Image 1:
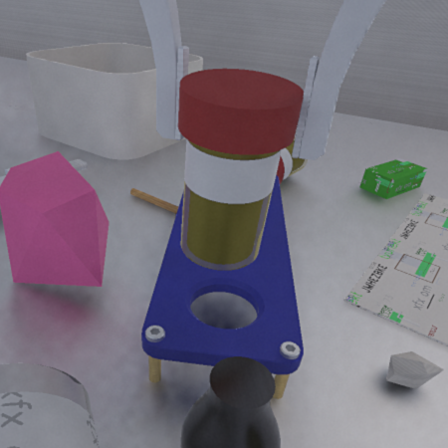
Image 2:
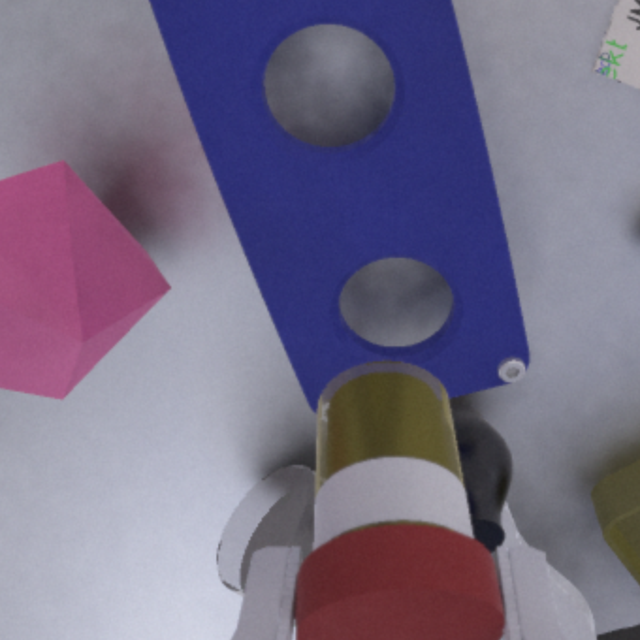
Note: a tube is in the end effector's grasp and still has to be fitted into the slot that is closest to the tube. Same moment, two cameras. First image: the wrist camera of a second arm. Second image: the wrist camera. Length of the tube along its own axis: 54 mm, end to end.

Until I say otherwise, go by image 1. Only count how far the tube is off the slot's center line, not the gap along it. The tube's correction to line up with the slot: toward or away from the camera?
Away
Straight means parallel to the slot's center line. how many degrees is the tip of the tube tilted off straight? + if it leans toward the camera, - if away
-4.9°
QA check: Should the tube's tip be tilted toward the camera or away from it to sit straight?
The tip should be tilted 4.9° toward the camera.
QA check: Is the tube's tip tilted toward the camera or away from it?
The tip is tilted 4.9° away from the camera.
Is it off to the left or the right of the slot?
left
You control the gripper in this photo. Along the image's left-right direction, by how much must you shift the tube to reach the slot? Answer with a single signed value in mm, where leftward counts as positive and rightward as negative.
-4.8 mm
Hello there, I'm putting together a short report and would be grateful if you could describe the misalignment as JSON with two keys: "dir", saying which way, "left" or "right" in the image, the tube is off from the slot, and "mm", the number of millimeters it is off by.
{"dir": "left", "mm": 4.8}
